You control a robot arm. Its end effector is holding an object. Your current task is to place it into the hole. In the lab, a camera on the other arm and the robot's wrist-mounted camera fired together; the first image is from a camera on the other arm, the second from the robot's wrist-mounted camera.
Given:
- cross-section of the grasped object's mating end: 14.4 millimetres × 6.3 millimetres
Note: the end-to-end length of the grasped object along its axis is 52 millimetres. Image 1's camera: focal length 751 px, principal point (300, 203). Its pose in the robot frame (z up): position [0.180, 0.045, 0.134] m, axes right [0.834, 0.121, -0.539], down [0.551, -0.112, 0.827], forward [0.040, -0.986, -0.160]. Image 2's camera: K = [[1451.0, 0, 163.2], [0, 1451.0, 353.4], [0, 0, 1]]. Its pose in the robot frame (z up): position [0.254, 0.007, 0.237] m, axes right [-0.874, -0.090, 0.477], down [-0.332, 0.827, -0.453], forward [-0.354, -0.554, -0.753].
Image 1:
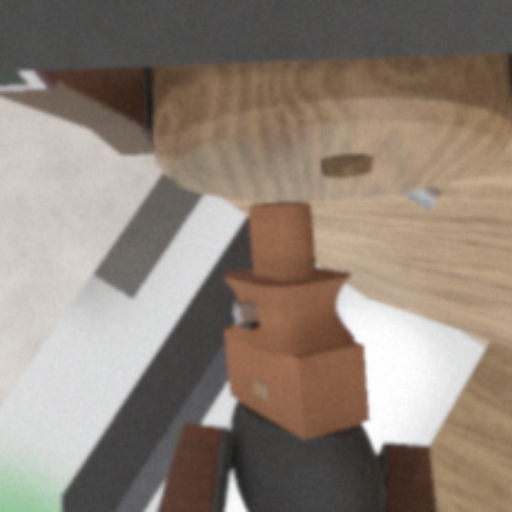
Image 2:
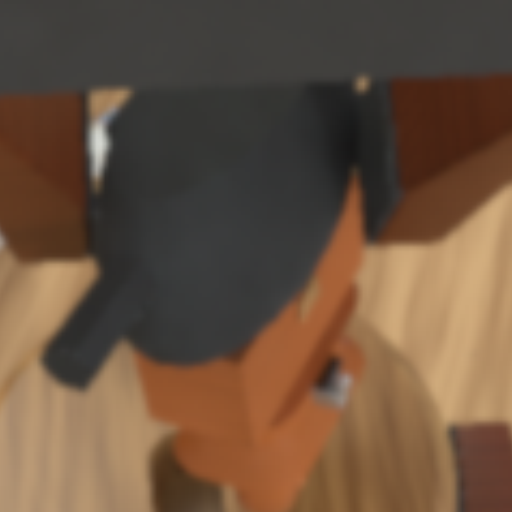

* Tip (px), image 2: (281, 469)
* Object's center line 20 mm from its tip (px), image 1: (289, 328)
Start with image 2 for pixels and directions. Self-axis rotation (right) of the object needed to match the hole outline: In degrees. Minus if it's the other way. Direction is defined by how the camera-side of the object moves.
30
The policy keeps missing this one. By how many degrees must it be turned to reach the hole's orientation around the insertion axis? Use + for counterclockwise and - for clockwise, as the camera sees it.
30°
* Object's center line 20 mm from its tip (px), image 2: (262, 344)
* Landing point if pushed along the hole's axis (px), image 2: (284, 490)
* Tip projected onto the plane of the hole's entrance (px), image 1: (277, 169)
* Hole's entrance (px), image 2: (186, 493)
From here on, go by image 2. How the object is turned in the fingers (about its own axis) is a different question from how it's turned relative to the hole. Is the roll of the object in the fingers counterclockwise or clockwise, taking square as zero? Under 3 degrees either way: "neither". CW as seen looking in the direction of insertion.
Clockwise
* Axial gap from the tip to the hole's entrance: 5.6 mm
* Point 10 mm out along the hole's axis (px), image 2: (175, 455)
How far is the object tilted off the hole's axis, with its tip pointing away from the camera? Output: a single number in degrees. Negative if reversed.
-14
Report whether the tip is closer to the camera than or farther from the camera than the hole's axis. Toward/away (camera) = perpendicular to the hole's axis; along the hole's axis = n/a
Closer
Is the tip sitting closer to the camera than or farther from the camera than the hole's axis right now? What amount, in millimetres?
2.2 mm closer
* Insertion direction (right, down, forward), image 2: [0.13, 0.49, 0.86]
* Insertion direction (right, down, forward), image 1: [-0.06, -0.98, 0.19]
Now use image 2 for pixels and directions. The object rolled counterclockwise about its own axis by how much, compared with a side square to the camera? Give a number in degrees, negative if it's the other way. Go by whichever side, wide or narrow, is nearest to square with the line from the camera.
-31
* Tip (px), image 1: (278, 203)
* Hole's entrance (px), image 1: (346, 166)
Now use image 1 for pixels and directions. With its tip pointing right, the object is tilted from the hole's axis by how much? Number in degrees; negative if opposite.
-1
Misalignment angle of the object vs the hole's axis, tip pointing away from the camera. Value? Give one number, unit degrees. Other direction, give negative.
-14
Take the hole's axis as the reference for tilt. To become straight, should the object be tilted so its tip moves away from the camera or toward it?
It should be tilted so its tip moves away from the camera.
